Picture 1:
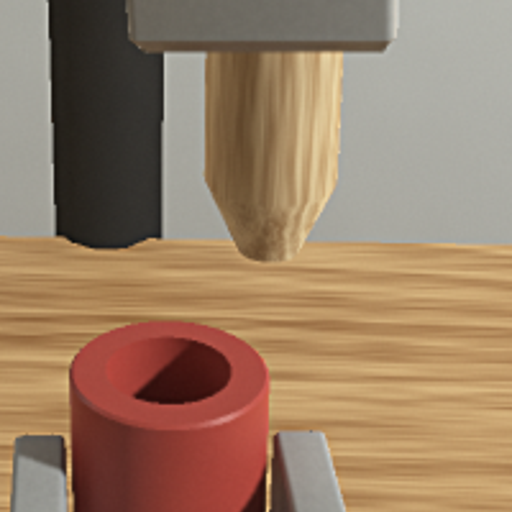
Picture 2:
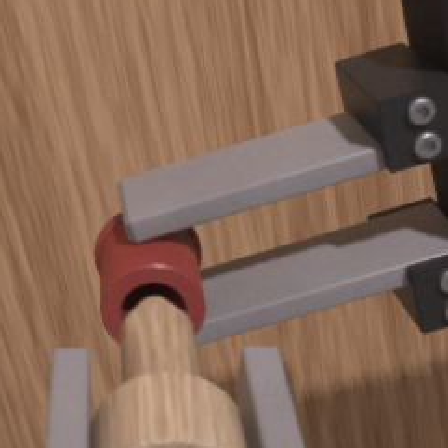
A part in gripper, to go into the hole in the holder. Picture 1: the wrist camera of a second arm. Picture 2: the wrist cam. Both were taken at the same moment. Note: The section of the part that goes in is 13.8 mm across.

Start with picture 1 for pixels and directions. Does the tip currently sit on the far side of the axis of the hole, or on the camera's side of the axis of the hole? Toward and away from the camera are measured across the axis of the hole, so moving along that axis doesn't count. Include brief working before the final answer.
Picture 1: tip at (267,249), hole at (168,369)
Picture 2: tip at (154,310), hole at (153,311)
Let g be the gap along the axis, d the offset away from picture 1's camera, and s the offset to the right in picture 1
s ≈ 10.6 mm
In picture 1 it looks 12.8 mm out along the axis: 0.85 g + 0.52 d - 0.02 s = 12.8
In picture 2 it looks 0.2 mm across the axis (right is positive): -1.0 d - 0.07 s = 0.2
Solving: g = 15.9 mm, d = -0.9 mm
So: camera's side
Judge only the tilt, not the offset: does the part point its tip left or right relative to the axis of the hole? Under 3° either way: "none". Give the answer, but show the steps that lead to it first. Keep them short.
Tip at (267,249)
20 mm back along its center line: (273,72)
If it were straight, that would be at (273,72)
The difference has a component of 0.0 px left
At about 9.93 px/mm, that's 0.0 / 9.93 = 0.0 mm
Its rear end leans asin(0.0 / 20) = 0° that way
So: none
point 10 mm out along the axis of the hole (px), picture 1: (168,290)
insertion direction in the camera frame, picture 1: [0.03, 0.94, 0.34]
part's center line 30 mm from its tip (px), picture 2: (164,411)
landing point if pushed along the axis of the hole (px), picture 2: (150,268)
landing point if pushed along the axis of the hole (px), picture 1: (264,378)
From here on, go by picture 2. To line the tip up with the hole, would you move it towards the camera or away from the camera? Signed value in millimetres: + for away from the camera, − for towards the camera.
10.7
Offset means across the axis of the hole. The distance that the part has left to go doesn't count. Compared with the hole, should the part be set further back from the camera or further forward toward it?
Further back
